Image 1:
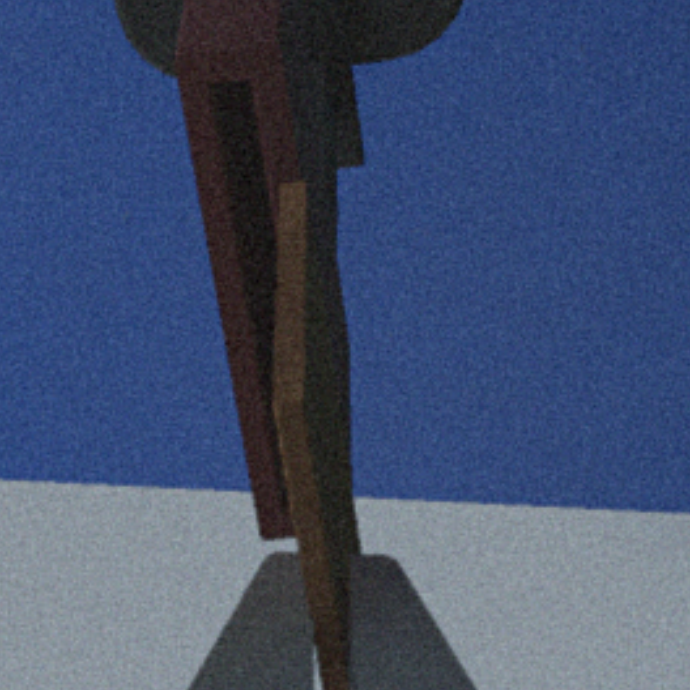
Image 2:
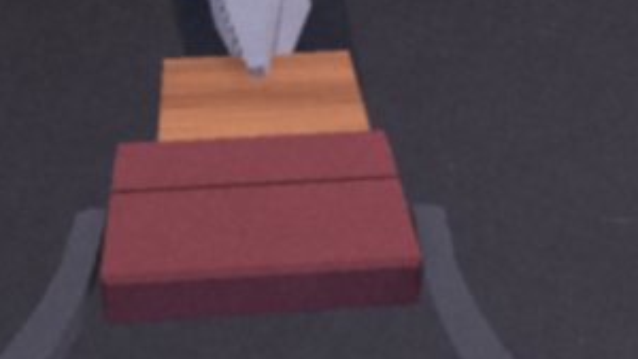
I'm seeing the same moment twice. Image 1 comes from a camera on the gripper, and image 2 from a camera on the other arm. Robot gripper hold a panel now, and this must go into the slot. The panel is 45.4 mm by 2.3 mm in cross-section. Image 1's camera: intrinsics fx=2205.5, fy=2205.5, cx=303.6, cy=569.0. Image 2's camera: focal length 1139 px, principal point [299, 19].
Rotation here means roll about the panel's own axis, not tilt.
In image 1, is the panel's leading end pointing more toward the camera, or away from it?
away
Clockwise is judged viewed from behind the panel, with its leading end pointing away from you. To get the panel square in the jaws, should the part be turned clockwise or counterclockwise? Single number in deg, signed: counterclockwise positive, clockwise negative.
-9.9
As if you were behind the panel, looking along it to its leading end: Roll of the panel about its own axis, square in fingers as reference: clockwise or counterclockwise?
counterclockwise
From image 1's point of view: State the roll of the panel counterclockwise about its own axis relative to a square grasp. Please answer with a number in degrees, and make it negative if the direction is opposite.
9.9
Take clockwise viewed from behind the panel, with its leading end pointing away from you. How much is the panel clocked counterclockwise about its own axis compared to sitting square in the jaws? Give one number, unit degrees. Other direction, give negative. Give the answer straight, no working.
9.9
